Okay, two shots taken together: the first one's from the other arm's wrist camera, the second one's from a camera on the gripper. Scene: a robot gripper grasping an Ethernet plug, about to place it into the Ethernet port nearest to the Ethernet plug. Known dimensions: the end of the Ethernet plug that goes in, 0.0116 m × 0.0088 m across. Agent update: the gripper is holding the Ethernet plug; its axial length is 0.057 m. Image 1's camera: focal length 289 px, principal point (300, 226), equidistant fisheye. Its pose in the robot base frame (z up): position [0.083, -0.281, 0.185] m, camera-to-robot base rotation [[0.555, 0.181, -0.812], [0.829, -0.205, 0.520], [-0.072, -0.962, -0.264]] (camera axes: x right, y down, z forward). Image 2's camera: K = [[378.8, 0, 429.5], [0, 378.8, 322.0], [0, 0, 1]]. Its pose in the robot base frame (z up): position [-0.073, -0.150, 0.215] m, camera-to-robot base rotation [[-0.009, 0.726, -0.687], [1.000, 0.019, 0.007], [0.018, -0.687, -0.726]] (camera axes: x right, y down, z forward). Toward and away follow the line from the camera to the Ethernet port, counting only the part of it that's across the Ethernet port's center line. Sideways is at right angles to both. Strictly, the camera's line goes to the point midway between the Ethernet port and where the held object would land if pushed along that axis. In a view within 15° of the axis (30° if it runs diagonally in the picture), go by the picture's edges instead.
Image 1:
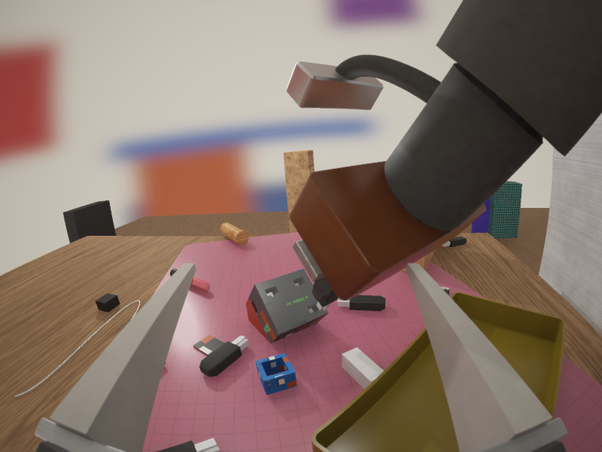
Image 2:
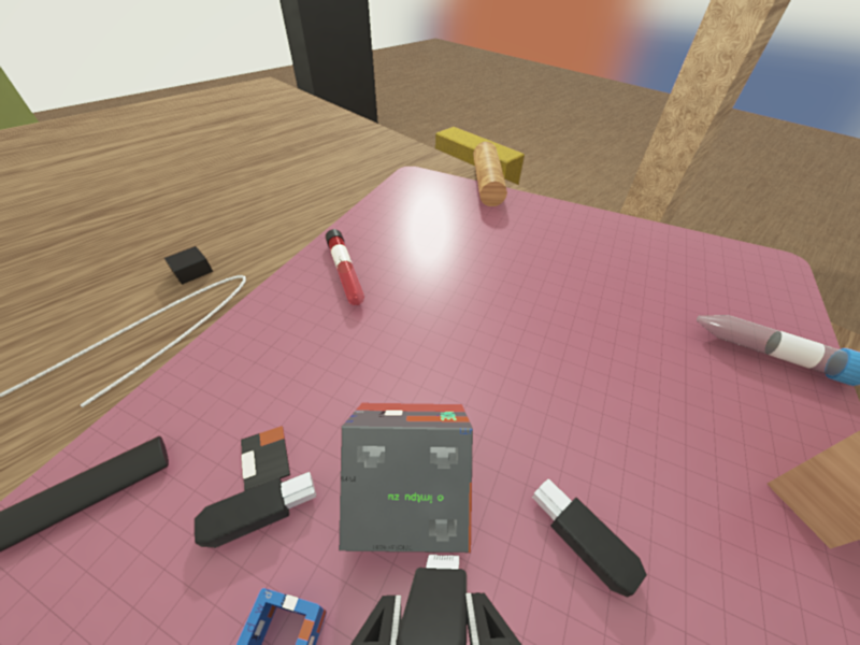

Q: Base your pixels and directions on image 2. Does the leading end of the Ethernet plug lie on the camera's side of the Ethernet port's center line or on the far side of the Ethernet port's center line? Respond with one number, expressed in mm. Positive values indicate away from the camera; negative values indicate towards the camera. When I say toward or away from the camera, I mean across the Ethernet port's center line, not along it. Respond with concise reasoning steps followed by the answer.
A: Image 2: tip at (444, 564), Ethernet port at (442, 527)
Image 1: tip at (322, 305), Ethernet port at (313, 307)
Let g be the gap along the axis, d the offset away from image 2's camera, and s the offset to the right in image 2
s ≈ -0.6 mm
In image 2 it looks 12.6 mm out along the axis: 0.46 g + 0.89 d = 12.6
In image 1 it looks 7.9 mm out along the axis: 0.51 g - 0.2 d + 0.84 s = 7.9
Solving: g = 18.3 mm, d = 4.7 mm
So: 4.7
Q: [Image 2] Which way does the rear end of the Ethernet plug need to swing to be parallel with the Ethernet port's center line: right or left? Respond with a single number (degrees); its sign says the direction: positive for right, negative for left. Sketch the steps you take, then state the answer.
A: Tip at (444, 564)
30 mm back along its center line: (437, 612)
If it were straight, that would be at (448, 624)
The difference has a component of 10.3 px left
At about 3.2 px/mm, that's 10.3 / 3.2 = 3.2 mm
Its rear end leans asin(3.2 / 30) = 6° that way, so its tip points right
So: 6
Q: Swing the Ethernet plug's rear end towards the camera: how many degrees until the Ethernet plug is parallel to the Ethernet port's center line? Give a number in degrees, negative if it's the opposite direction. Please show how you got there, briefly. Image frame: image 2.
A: If it were straight, the Ethernet plug would be seen about 32° from end-on
It's seen about 25° from end-on
Its rear end leans 32 - 25 = 7° towards the camera, so its tip points away from the camera
So: -7
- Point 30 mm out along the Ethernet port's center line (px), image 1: (325, 296)
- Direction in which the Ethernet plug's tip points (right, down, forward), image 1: [-0.17, 0.64, 0.75]
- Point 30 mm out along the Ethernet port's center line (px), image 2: (446, 571)
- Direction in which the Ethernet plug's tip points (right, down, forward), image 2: [0.11, 0.13, 0.99]
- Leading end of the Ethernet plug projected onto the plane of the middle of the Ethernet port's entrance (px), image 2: (442, 538)
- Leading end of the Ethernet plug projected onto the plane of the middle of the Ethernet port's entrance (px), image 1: (315, 311)
